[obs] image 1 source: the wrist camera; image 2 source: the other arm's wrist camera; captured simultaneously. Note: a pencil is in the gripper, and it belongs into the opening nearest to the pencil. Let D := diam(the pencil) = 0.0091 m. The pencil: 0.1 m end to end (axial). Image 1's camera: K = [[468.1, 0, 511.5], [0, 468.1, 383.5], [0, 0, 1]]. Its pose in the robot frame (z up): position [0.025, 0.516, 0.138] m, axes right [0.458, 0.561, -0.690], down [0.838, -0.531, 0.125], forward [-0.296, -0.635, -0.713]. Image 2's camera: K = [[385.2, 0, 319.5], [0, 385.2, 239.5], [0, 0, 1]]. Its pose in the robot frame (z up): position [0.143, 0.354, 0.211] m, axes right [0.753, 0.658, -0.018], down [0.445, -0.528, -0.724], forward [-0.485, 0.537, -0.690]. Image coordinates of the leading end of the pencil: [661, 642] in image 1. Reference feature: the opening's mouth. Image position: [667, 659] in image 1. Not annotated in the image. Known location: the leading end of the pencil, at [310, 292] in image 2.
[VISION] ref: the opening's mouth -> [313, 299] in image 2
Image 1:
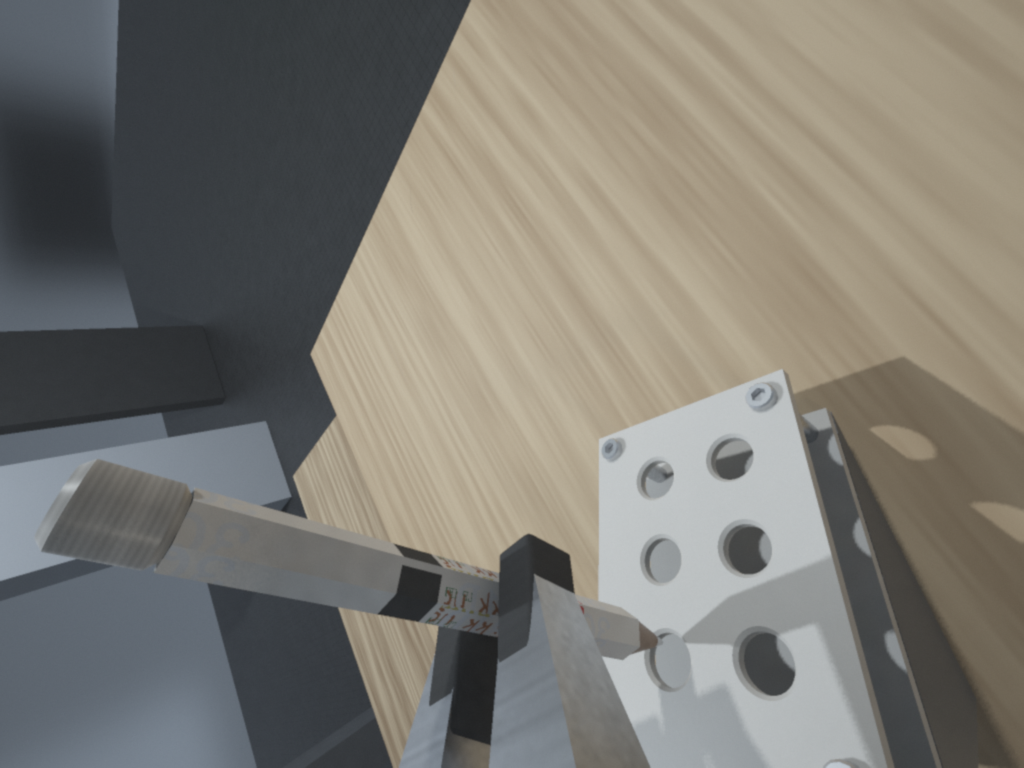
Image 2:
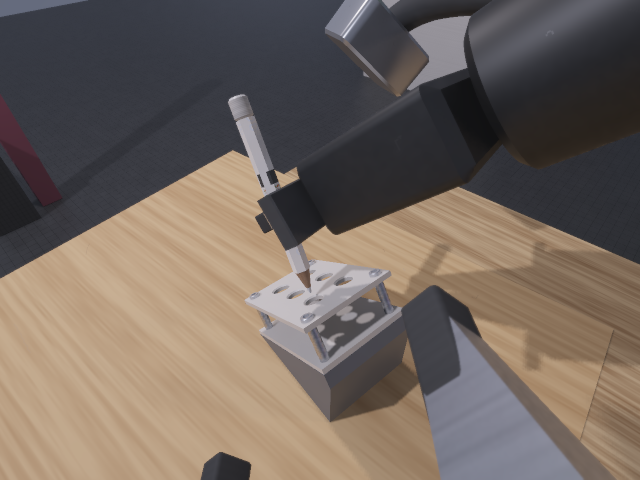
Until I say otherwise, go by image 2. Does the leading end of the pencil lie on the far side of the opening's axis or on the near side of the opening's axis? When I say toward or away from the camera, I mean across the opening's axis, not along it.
Far side
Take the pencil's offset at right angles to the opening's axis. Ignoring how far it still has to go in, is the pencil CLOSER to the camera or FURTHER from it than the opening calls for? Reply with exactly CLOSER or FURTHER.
FURTHER
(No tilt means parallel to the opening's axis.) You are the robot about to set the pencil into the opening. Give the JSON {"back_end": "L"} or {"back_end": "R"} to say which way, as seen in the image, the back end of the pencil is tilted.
{"back_end": "R"}
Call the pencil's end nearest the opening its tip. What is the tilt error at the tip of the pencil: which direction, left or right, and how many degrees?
Left, 3°
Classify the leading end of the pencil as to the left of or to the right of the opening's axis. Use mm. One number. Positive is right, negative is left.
-0.2
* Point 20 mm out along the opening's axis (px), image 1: [602, 644]
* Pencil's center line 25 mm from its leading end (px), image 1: [581, 623]
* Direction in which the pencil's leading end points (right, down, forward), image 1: [0.74, 0.42, 0.52]
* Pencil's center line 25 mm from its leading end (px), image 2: [293, 248]
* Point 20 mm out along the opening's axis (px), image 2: [298, 264]
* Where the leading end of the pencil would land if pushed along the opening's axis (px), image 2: [312, 297]
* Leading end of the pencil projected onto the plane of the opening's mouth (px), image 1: [670, 644]
